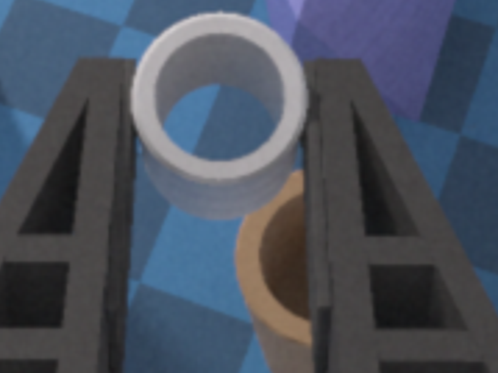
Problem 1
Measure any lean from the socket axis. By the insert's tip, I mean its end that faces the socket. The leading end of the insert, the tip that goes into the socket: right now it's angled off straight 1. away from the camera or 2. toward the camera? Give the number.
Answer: 1

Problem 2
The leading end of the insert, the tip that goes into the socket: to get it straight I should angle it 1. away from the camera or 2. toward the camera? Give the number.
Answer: 2

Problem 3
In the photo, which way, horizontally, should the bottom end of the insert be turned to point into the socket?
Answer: Right

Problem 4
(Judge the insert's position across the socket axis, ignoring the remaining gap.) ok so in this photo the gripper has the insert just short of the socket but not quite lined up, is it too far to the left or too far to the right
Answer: too far to the left

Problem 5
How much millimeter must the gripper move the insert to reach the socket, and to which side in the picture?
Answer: 9 mm to the right

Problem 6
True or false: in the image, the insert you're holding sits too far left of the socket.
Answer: True

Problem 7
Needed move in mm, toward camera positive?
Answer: 6 mm
